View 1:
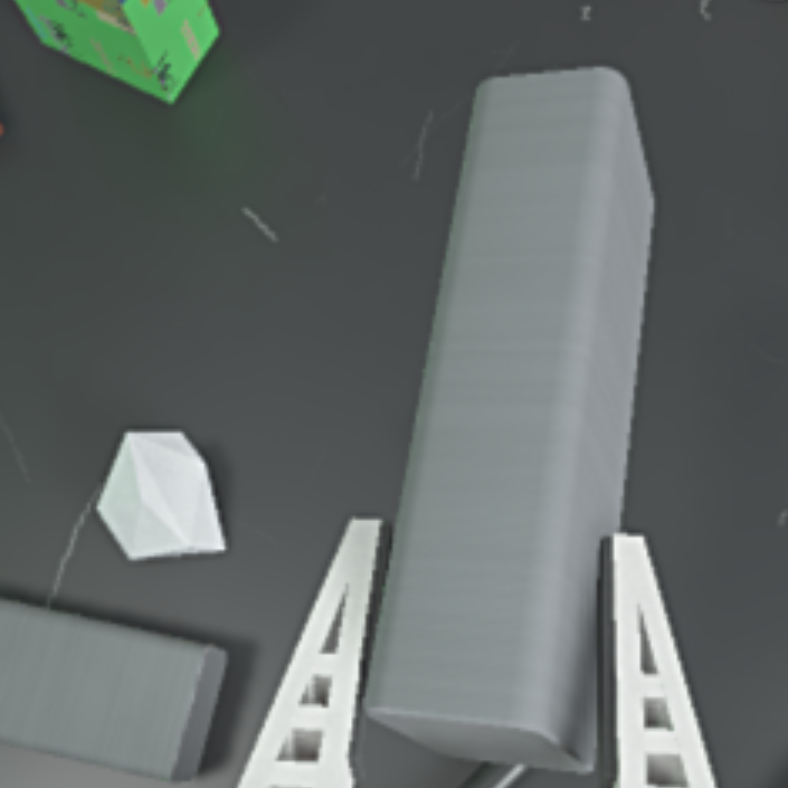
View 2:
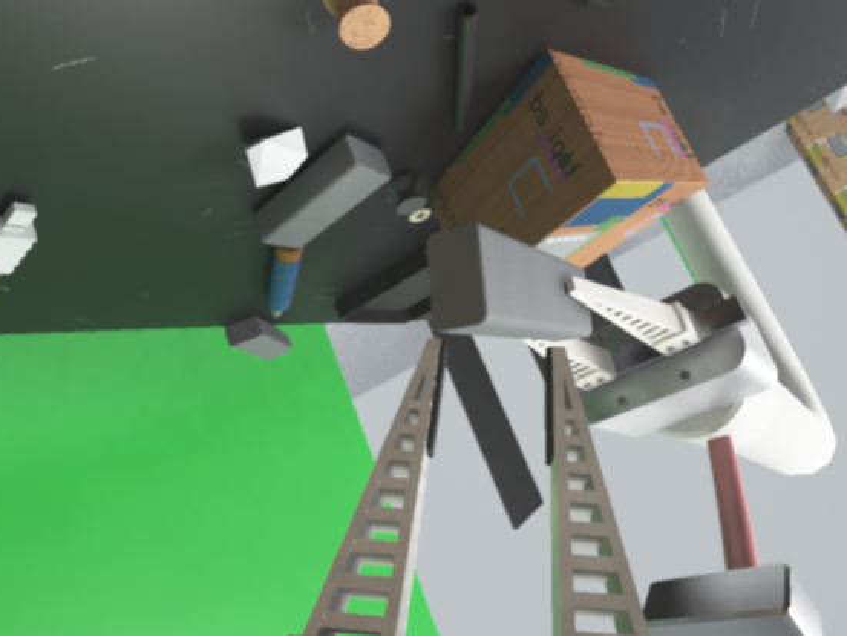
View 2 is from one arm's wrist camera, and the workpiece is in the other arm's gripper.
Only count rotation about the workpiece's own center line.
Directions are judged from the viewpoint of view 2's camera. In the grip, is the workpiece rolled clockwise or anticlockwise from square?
Clockwise

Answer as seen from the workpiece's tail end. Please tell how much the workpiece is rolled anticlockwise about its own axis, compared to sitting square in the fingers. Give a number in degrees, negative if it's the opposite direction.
17

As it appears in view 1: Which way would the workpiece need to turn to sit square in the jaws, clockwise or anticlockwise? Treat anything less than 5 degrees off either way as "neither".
Clockwise

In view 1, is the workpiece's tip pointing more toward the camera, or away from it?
Away
